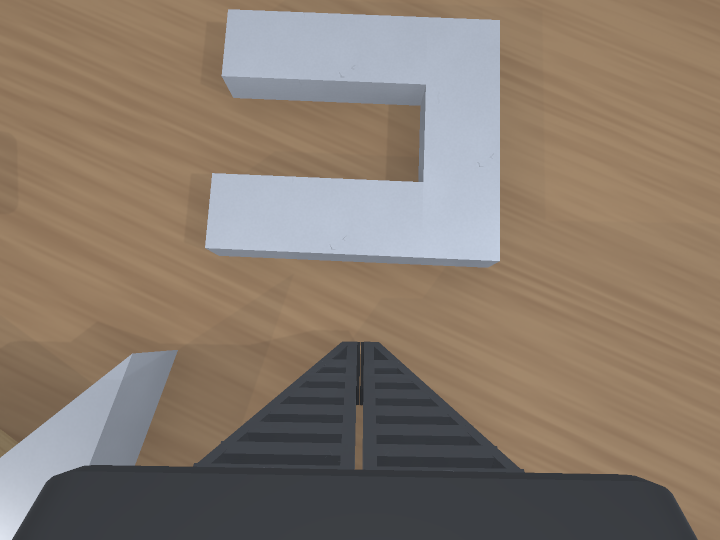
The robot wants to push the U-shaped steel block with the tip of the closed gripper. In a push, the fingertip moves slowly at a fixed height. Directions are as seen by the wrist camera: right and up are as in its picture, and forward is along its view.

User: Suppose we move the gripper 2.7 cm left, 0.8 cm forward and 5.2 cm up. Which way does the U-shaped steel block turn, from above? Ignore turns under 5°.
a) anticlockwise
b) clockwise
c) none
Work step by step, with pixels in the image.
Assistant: The push goes from [360, 350] to [278, 189].
In the image, it goes mostly up.
The center of mass is at [373, 139].
The push's line passes left of the center of mass.
Pushing up, left of the center of mass, turns it clockwise.
Answer: b
